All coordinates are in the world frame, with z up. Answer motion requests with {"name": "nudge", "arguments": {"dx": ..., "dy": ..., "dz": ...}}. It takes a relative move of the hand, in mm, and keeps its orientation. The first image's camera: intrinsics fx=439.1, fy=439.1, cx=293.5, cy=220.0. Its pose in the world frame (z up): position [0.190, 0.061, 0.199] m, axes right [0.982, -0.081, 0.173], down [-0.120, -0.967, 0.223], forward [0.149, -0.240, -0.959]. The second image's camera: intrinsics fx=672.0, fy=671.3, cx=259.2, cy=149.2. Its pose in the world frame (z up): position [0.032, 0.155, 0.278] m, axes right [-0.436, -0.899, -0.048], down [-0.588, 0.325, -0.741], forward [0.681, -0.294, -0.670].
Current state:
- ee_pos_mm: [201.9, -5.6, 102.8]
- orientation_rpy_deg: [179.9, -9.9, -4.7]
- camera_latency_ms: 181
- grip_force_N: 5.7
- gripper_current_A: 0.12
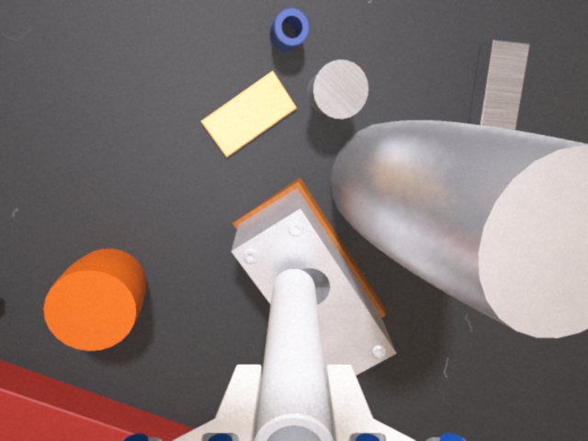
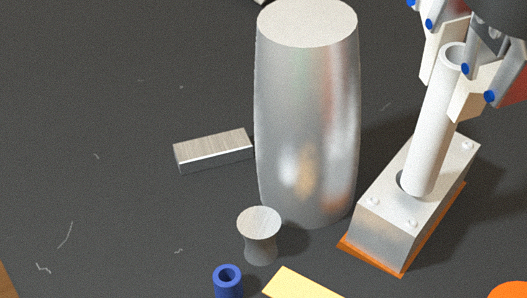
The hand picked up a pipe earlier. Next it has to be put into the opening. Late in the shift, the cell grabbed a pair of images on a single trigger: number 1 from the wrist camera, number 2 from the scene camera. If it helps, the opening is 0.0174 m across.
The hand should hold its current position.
{"name": "nudge", "arguments": {"dx": 0.0, "dy": 0.0, "dz": 0.0}}

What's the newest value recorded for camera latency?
181 ms

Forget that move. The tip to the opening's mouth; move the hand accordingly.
{"name": "nudge", "arguments": {"dx": 7.0, "dy": -3.0, "dz": -6.3}}
